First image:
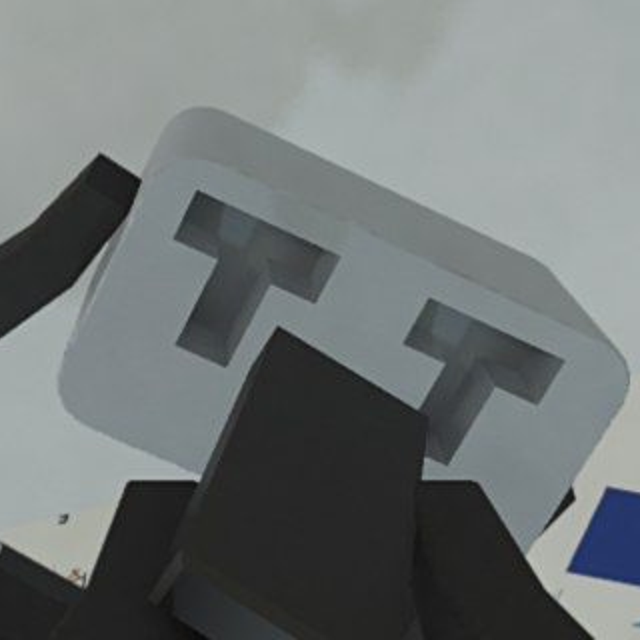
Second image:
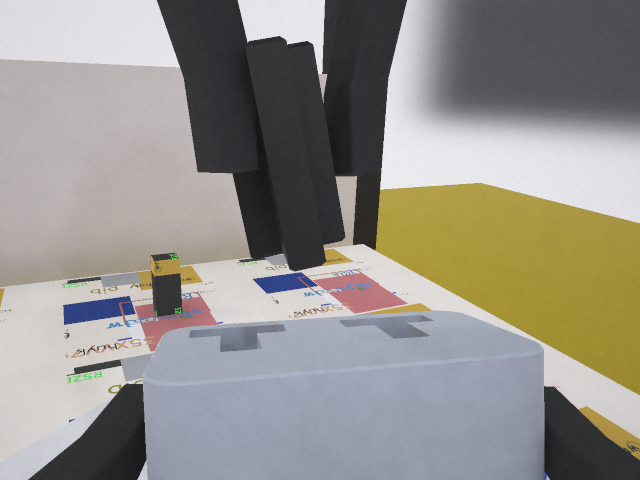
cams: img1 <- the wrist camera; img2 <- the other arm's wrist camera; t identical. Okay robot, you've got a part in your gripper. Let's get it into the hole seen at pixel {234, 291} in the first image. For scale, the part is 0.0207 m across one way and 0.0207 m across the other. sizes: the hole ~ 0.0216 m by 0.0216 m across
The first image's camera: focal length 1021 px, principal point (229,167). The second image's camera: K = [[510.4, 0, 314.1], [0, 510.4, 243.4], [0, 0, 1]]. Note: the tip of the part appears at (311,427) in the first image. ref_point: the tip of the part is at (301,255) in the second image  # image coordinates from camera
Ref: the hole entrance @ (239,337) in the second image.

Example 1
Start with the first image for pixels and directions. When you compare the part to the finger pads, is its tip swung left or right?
Right
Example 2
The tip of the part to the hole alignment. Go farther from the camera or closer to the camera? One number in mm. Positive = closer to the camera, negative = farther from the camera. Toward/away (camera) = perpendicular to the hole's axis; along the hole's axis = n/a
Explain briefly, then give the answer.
The first image: tip at (311,427), hole at (234,291)
The second image: tip at (301,255), hole at (239,337)
Let g be the gap along the axis, d the offset away from the first image's camera, and s the offset to the right in the first image
s ≈ 8.4 mm
In the first image it looks 16.6 mm out along the axis: 0.37 g + 0.93 d - 0.08 s = 16.6
In the second image it looks 15.9 mm out along the axis: 0.97 g - 0.19 d + 0.12 s = 15.9
Solving: g = 17.6 mm, d = 11.6 mm
=> +11.6
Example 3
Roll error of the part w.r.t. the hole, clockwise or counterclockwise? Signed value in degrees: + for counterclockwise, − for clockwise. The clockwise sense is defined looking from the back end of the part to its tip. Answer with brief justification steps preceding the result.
Across its tip, its midline runs from (245,386) to (378,467)
Matched to the hole, that would run from (244,389) to (380,465)
So it's rolled about 3° clockwise
=> -3
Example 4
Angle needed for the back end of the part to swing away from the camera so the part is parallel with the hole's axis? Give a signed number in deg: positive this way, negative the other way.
-4
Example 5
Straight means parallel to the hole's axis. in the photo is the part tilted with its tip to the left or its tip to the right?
right
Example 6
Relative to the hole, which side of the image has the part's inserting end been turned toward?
Right
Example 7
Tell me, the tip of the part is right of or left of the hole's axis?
Right
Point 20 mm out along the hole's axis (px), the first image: (235,354)
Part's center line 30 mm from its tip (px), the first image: (257,602)
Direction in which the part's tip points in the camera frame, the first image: [0.25, -0.33, 0.91]
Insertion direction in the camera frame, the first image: [0.00, -0.25, 0.97]
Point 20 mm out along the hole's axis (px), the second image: (235,244)
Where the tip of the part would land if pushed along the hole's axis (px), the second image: (304,339)
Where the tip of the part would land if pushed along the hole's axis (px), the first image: (302,364)
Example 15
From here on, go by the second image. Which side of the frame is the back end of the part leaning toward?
Left
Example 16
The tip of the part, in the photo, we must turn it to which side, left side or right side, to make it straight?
left
